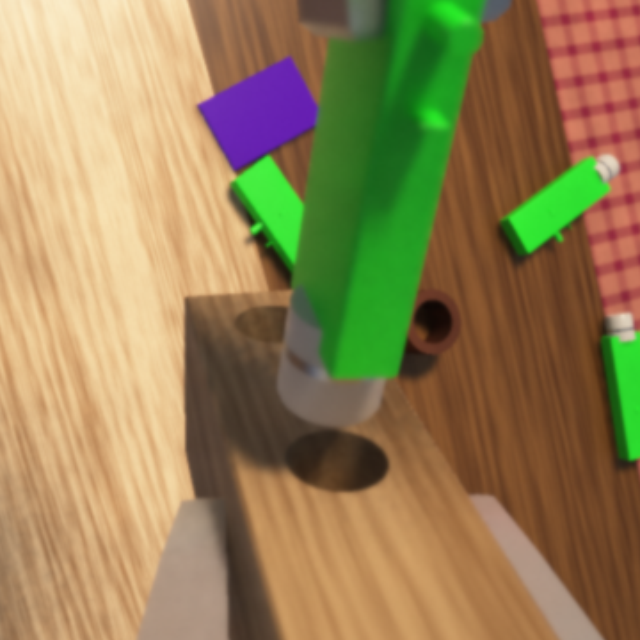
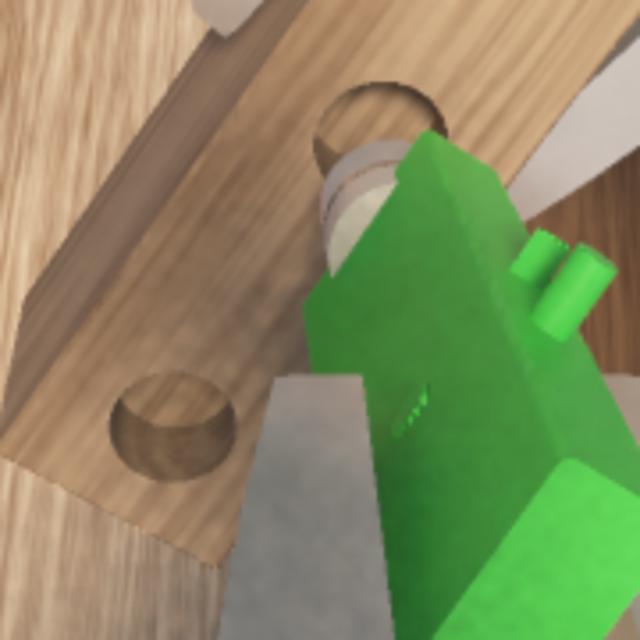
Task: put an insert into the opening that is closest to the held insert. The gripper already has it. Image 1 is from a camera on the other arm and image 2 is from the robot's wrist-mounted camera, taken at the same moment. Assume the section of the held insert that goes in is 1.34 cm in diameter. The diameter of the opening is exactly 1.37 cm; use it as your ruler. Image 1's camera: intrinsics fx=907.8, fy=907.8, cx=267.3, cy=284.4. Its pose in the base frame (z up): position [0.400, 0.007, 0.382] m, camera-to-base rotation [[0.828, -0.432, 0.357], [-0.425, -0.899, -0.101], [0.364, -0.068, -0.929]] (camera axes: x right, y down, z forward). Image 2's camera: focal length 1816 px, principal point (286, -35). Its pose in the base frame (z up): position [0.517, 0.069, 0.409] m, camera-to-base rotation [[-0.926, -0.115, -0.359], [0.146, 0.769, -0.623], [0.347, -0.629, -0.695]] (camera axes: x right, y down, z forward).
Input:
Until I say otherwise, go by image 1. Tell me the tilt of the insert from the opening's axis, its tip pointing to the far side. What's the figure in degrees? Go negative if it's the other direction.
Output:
5

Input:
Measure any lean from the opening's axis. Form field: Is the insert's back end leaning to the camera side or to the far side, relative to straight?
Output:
The back end leans 5° to the camera side.

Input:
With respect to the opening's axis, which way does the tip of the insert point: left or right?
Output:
Left

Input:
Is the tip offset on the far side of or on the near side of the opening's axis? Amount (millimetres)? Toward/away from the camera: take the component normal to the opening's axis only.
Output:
Far side, 2 mm

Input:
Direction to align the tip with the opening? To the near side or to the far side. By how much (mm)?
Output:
Near side, 2 mm

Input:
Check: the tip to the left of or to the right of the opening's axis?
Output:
Left
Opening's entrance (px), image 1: (337, 459)
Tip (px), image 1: (328, 394)
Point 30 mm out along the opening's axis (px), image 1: (354, 248)
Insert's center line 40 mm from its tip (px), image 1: (384, 96)
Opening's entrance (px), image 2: (381, 143)
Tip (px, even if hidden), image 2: (387, 204)
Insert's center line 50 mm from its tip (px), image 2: (461, 440)
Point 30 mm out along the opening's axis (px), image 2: (411, 290)
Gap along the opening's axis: 9 mm
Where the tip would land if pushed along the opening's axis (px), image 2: (379, 165)
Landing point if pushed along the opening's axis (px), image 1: (323, 451)

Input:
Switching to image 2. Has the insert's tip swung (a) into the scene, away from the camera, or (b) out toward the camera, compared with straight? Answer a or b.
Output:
a

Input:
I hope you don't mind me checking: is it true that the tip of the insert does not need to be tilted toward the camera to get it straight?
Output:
No
